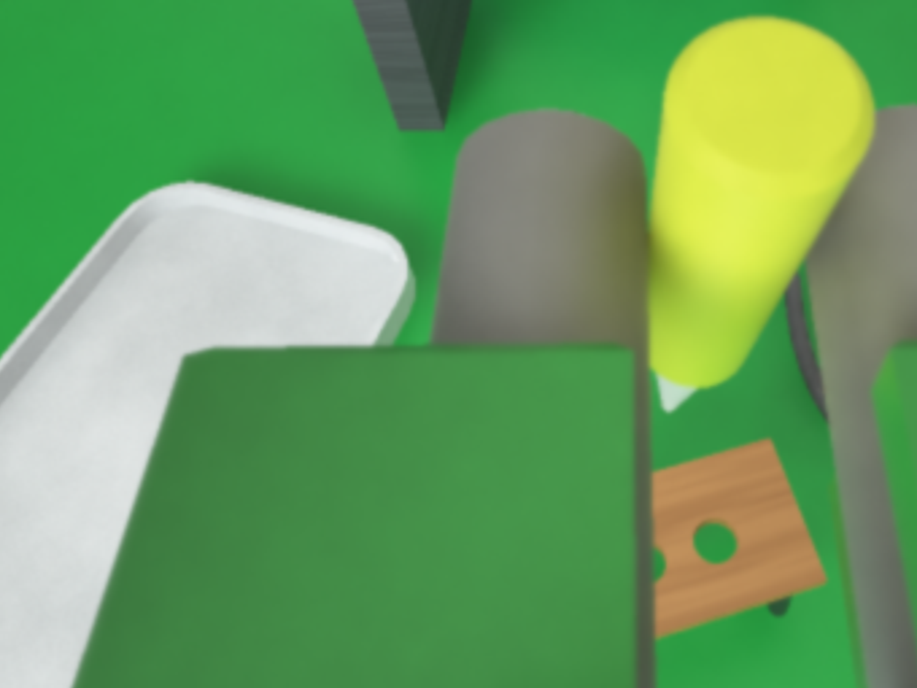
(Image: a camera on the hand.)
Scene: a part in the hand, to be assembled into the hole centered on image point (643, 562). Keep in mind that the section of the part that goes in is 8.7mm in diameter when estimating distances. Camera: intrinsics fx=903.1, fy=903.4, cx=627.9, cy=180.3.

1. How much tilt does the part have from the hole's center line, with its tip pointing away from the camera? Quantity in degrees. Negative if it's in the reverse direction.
14

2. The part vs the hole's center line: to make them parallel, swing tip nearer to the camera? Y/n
Yes

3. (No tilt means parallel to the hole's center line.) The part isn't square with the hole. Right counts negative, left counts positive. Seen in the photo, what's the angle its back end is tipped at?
-3°

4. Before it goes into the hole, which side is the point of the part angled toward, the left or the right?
It's angled toward the left.

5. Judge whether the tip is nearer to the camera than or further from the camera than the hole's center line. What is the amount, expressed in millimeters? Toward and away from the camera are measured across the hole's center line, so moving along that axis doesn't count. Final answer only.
5 mm nearer

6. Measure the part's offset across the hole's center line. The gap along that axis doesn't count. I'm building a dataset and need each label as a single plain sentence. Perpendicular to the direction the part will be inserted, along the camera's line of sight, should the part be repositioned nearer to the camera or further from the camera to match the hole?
It should be repositioned further from the camera.

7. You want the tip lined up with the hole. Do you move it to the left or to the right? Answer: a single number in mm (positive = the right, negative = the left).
-6

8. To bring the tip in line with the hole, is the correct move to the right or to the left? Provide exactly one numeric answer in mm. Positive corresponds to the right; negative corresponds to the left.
-6
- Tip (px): (668, 404)
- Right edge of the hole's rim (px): (666, 561)
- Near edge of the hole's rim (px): (644, 586)
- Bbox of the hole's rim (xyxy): [621, 539, 666, 586]
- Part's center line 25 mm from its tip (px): (684, 359)
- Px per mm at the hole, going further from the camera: 4.9
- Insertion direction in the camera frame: [0.04, 0.63, 0.78]
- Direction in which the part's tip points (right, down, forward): [-0.03, 0.43, 0.90]
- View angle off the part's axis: 12°
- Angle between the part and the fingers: 77°
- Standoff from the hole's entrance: 86 mm
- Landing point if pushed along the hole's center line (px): (672, 583)
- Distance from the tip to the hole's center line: 7 mm
